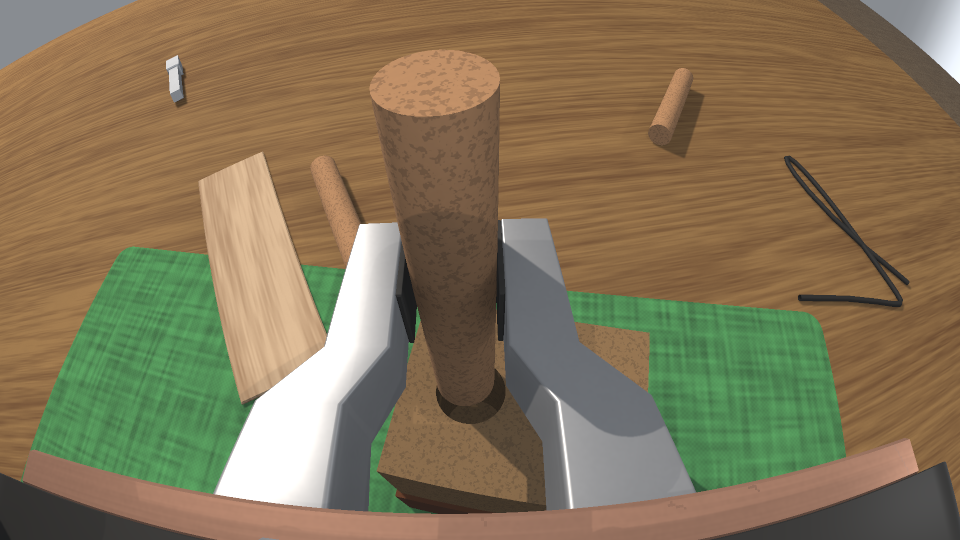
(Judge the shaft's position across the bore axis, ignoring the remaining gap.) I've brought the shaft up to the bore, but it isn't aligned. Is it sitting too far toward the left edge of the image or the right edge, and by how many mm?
The left edge, 1.0 mm
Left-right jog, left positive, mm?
-1.0 mm
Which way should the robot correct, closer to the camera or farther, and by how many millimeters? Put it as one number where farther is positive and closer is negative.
-3.2 mm
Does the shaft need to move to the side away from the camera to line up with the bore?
No
